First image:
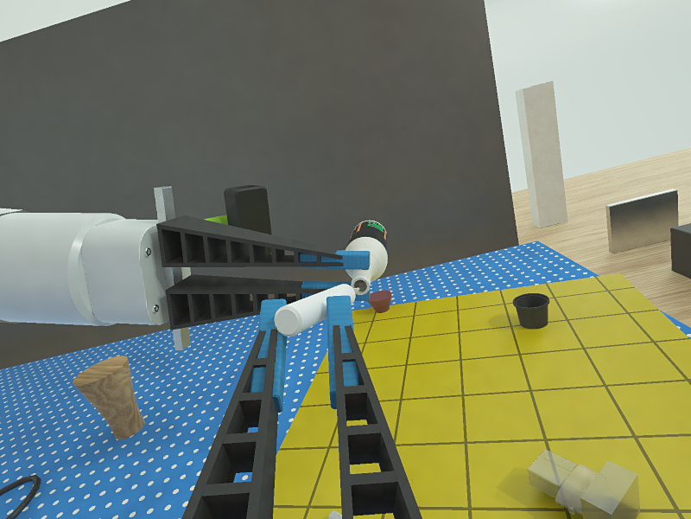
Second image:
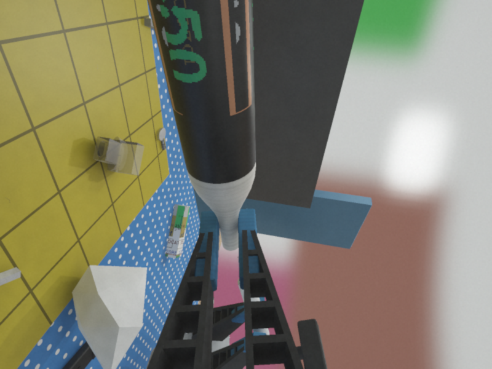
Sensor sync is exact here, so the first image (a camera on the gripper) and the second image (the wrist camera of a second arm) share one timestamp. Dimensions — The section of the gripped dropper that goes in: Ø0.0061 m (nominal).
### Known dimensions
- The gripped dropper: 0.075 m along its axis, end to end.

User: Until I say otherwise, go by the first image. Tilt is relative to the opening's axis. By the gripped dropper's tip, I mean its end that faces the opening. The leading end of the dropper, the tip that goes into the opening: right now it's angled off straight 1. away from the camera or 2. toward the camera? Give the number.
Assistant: 1
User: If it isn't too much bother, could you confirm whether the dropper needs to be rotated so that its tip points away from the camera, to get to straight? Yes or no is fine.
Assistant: No
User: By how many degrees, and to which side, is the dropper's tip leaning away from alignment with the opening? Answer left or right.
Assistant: 16 degrees, right
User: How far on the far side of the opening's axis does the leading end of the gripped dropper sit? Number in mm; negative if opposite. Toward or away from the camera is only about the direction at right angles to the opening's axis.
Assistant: -3.2
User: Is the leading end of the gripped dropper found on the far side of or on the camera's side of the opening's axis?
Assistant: Camera's side
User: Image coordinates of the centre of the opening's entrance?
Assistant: [360, 286]
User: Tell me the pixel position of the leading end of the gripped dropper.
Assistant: [358, 288]
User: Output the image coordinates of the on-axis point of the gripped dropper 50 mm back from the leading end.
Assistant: [317, 307]
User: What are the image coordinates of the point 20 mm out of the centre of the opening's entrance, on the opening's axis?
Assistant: [357, 299]
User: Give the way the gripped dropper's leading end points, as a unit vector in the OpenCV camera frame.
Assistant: [0.35, -0.08, 0.93]
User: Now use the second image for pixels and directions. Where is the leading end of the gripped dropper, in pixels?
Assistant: [238, 257]
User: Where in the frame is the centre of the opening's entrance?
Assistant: [231, 243]
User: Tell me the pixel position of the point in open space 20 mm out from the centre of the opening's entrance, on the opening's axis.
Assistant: [233, 263]
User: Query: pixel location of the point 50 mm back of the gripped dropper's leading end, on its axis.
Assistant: [255, 312]
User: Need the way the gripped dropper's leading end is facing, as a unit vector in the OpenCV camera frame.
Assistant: [-0.22, -0.86, -0.45]
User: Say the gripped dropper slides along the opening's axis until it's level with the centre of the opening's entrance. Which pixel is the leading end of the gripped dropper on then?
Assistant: [237, 243]
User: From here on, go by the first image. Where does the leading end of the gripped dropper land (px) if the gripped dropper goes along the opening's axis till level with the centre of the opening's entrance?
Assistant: [360, 280]
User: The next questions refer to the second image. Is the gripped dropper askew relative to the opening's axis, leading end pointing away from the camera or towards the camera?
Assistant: Away
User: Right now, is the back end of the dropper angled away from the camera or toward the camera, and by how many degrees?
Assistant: Toward the camera, 16 degrees
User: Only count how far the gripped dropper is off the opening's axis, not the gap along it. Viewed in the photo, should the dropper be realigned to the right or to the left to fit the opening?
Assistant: Left
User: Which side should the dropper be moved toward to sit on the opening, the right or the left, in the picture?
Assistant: left
